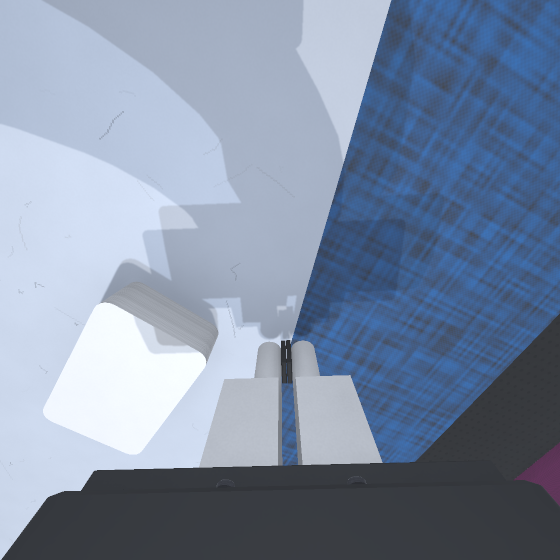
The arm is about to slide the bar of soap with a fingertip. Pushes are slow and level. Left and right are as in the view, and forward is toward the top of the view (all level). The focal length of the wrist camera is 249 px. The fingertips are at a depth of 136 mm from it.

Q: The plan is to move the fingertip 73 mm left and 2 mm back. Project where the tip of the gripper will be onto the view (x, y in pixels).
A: (153, 351)

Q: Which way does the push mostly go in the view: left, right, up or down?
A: left

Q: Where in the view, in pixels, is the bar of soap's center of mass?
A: (134, 371)

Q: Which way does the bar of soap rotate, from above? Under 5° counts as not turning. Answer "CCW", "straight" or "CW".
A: CCW
